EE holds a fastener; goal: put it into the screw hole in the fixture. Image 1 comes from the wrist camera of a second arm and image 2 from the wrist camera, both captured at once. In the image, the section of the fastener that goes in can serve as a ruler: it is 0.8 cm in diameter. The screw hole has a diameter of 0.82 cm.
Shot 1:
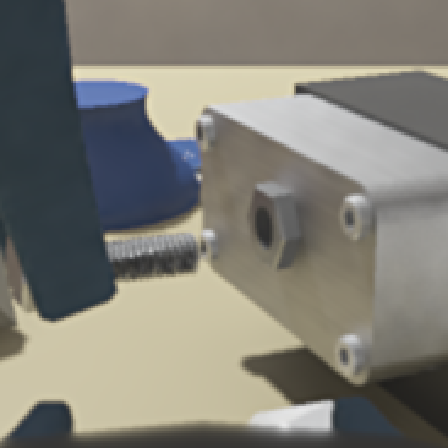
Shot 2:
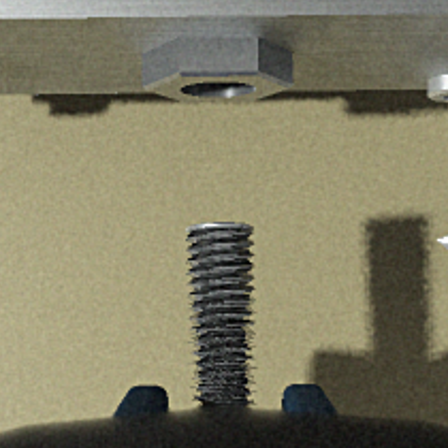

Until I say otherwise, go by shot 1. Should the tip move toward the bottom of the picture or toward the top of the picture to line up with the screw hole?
up
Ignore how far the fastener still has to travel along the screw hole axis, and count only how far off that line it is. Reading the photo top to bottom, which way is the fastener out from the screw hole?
Toward the bottom
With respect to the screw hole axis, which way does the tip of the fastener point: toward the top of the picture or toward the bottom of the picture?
down
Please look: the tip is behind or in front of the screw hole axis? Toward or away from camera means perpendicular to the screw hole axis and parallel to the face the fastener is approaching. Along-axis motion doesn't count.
behind
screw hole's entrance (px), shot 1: (263, 227)
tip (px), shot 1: (192, 253)
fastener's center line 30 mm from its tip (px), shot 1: (33, 270)
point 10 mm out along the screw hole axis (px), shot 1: (214, 235)
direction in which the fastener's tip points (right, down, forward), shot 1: [0.92, -0.18, 0.36]
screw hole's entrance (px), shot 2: (218, 89)
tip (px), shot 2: (219, 226)
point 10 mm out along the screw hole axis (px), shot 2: (220, 183)
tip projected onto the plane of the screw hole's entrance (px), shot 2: (216, 94)
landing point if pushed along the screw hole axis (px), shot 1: (263, 241)
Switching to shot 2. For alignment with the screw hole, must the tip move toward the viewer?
yes
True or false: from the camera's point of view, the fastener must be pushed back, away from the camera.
False
